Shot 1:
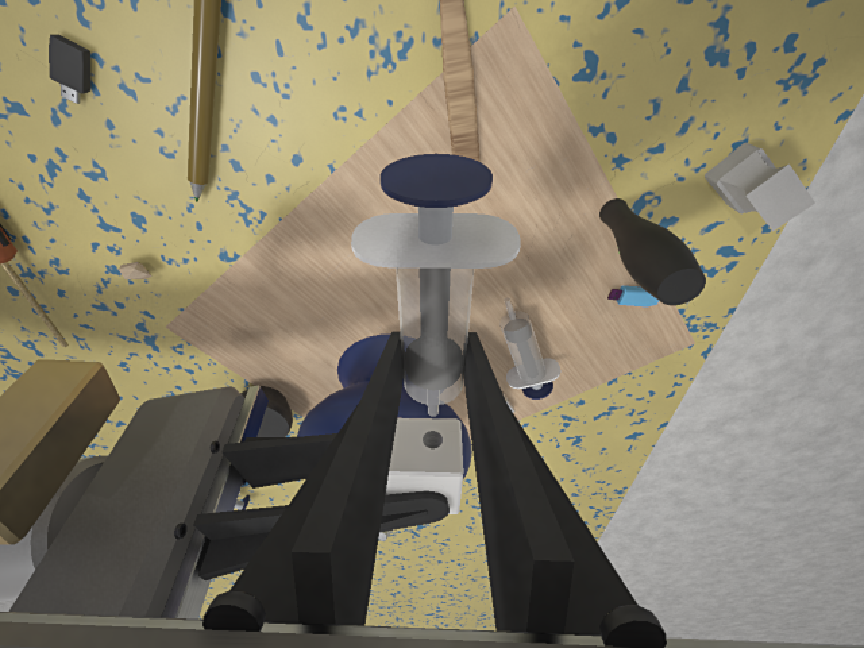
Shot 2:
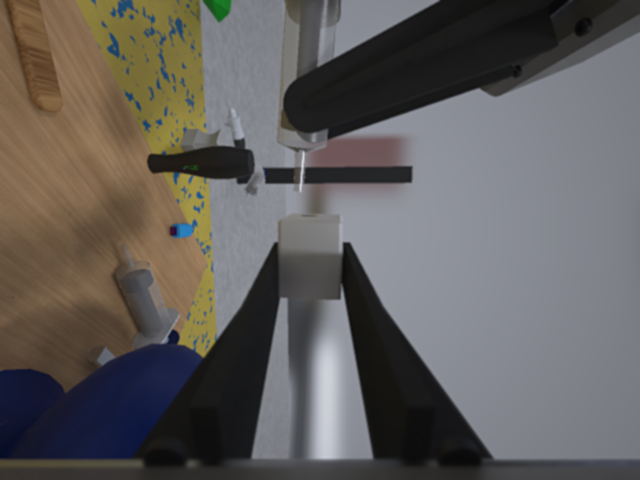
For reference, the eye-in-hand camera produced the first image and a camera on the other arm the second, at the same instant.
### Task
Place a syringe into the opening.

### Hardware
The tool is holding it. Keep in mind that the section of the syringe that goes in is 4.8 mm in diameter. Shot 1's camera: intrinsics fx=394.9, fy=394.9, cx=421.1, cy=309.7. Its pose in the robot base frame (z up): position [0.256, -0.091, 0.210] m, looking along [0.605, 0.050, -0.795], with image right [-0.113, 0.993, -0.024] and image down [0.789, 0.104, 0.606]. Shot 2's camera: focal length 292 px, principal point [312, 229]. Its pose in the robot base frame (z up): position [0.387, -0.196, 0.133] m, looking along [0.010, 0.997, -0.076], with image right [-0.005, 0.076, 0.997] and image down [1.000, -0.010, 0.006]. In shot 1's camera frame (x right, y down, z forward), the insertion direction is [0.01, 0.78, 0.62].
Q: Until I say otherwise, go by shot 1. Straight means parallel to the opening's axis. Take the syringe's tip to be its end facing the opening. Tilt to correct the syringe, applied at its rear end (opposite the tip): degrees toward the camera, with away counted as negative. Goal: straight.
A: -4°
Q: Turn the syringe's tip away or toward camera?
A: toward
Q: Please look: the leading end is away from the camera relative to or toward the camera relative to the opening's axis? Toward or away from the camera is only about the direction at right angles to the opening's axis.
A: Away
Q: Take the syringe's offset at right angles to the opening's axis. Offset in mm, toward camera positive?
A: -5 mm
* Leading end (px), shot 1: [433, 412]
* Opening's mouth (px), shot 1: [432, 439]
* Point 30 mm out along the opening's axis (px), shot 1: [433, 385]
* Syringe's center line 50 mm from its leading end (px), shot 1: [434, 310]
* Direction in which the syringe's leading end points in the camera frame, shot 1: [0.01, 0.74, 0.67]
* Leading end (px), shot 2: [298, 191]
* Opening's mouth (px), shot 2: [309, 215]
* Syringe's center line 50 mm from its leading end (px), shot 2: [307, 62]
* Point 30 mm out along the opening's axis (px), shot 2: [310, 141]
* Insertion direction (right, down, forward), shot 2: [-0.01, 0.99, 0.13]
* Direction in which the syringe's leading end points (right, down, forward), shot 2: [-0.08, 0.99, 0.14]
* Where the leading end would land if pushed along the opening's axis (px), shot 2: [298, 215]
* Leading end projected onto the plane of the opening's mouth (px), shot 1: [432, 428]
